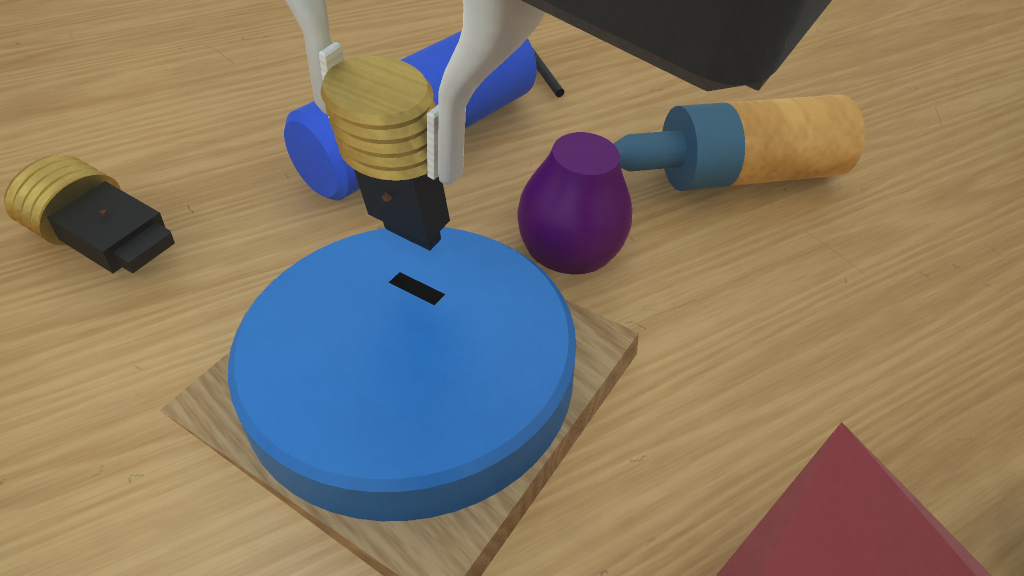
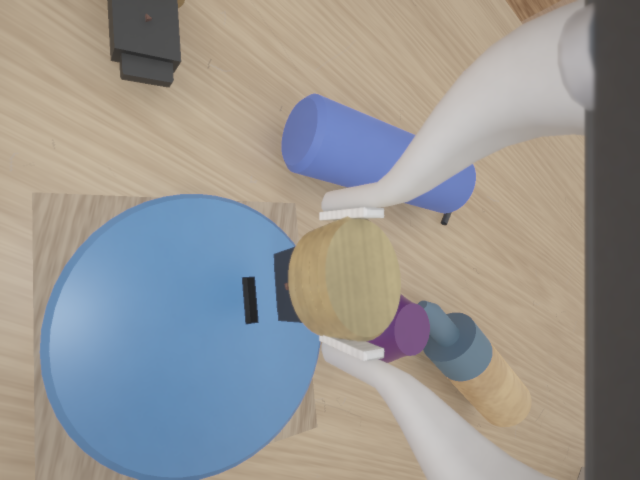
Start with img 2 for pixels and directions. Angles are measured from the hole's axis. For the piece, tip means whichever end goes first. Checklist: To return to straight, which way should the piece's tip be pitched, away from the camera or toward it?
The tip should be pitched 7° toward the camera.
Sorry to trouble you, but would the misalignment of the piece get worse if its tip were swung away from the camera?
Yes
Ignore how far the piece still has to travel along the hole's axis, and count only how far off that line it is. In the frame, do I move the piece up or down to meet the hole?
down
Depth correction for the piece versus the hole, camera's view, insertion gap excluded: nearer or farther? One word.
nearer
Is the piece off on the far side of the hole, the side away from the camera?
Yes
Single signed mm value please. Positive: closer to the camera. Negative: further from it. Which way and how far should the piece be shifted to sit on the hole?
4
